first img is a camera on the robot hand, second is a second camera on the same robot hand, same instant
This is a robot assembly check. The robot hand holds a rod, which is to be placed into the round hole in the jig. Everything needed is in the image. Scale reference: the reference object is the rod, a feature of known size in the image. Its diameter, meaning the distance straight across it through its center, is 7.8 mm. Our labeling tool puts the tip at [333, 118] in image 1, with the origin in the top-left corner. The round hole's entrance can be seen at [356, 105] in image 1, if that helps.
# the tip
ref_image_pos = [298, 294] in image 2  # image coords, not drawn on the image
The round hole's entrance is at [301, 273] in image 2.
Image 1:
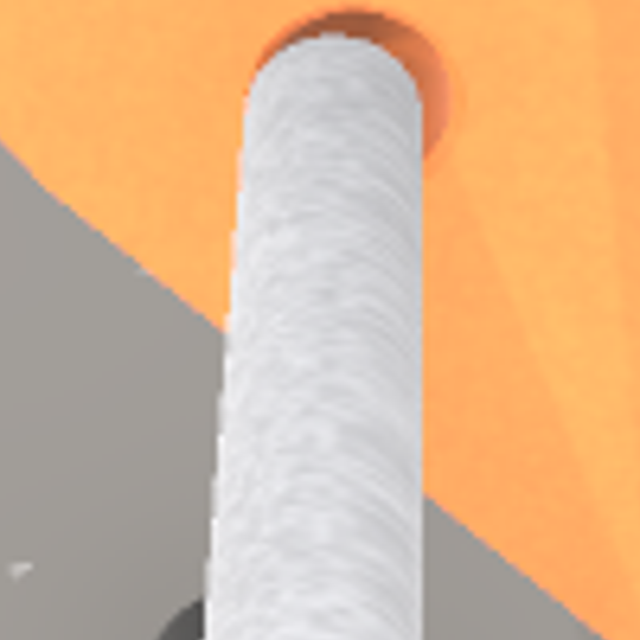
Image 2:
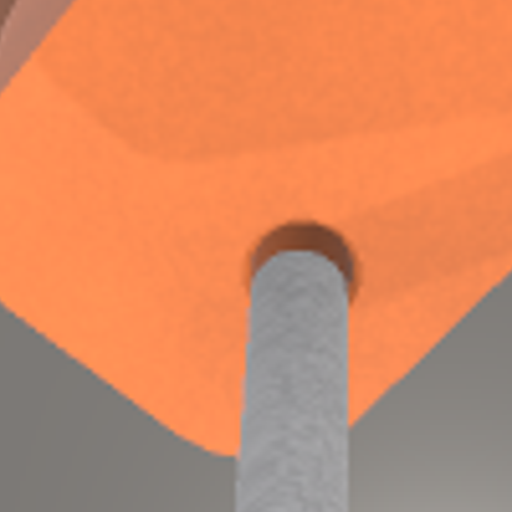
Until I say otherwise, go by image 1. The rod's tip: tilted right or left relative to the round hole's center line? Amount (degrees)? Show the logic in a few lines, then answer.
Tip at [333, 118]
30 mm back along its center line: [319, 490]
If it were straight, that would be at [319, 490]
The difference has a component of 0.0 px left
At about 26.72 px/mm, that's 0.0 / 26.72 = 0.0 mm
Its tail end leans asin(0.0 / 30) = 0° that way
Final answer: 0°
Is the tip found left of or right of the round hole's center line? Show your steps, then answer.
Tip at [333, 118], round hole at [356, 105]
Gap along the axis ≈ 1.7 mm
Pushed straight in, it lands at [334, 100]
Its miss has a component of 22.3 px left
Scale that way ≈ 22.75 px/mm
Offset = 22.3 / 22.75 = 1.0 mm
Final answer: left
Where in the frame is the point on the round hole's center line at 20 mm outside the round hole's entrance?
[349, 337]
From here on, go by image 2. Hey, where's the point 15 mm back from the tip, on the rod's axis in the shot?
[295, 387]
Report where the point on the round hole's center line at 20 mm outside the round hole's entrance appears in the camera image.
[297, 397]
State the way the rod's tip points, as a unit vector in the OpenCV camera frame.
[0.03, -0.64, 0.77]
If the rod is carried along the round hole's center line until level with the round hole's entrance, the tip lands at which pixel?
[299, 285]
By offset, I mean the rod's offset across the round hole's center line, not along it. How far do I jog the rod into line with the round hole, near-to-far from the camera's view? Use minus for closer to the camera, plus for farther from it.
-1.0 mm
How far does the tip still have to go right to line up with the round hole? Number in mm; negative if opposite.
0.2
